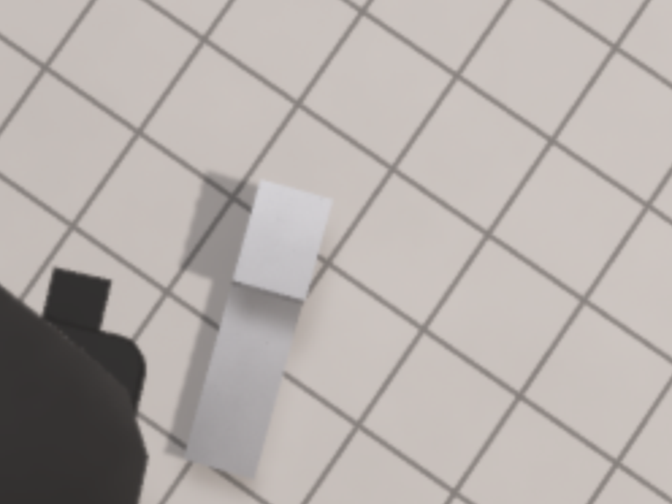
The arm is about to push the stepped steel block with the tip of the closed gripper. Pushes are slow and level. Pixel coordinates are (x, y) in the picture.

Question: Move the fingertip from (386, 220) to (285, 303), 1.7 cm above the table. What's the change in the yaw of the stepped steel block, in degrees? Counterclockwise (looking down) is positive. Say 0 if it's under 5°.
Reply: 0
